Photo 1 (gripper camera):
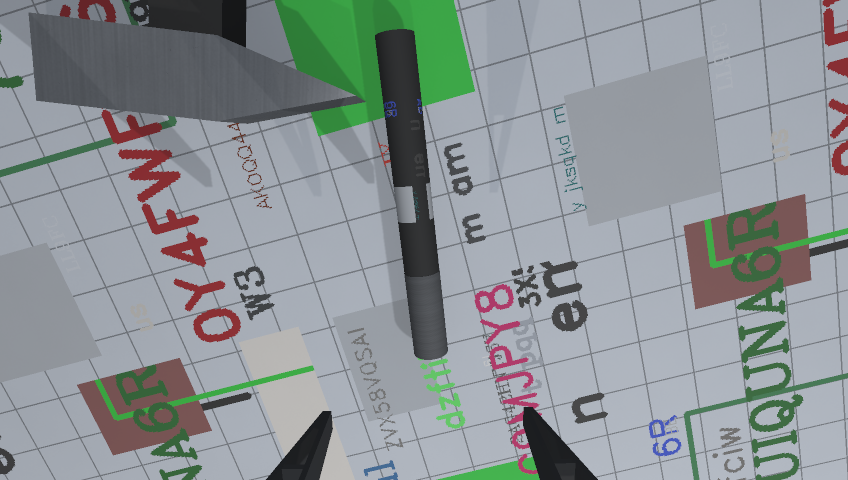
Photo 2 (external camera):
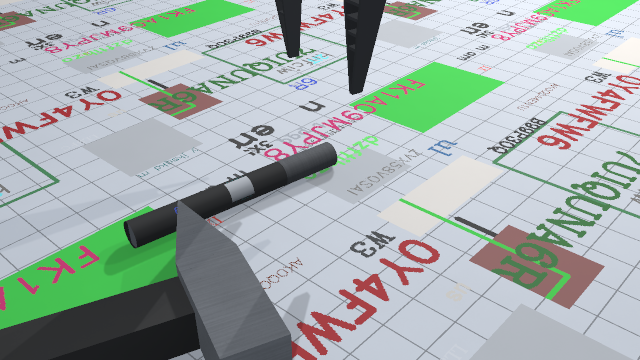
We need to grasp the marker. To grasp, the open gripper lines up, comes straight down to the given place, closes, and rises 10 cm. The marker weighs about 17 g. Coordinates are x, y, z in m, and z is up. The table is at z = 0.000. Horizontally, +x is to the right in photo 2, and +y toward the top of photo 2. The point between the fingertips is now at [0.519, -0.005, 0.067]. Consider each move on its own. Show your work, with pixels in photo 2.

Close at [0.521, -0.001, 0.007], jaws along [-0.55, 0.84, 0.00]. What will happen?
Open fingertips: [301, 136] and [357, 177]
Their height above the table: 0.007 m
Way in: clear.
The fingers overlap it by 0.009 m from their tips.
Width at the pads: 0.016 m
Once gripped, the pads press on it head-on.
Weight: about 17 g
Center of mass: [239, 190], 0.068 m horizontally from the middle of where it's gripped
The pads can hold that.
Answer: It's held firmly, and lifts cleanly.

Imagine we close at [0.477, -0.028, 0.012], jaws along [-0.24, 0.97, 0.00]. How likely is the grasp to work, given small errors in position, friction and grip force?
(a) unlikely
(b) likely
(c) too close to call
Open fingertips: [248, 146] and [265, 199]
Their height above the table: 0.012 m
Way in: clear.
The fingers overlap it by 0.004 m from their tips.
They meet a corner or a slope.
That's too steep for friction to hold.
Answer: a

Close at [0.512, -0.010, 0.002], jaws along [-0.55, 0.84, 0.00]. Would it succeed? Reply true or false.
Open fingertips: [288, 149] and [342, 192]
Their height above the table: 0.002 m
Way in: clear.
The fingers overlap it by 0.014 m from their tips.
Width at the pads: 0.015 m
Once gripped, the pads press on it head-on.
Weight: about 17 g
Center of mass: [239, 190], 0.056 m horizontally from the middle of where it's gripped
The pads can hold that.
Answer: true

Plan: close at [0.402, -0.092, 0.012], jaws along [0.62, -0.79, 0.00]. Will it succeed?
Open fingertips: [84, 208] and [132, 265]
Their height above the table: 0.012 m
Way in: clear.
Between the pads: nothing. They close 0.008 m to the side of it.
Answer: No.

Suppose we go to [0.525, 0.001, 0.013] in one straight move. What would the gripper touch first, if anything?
Path of the gripper's tip: [322, 73] to [333, 147]
Height above the table: 0.067 m to 0.013 m
Nothing is in the way.
Answer: Nothing
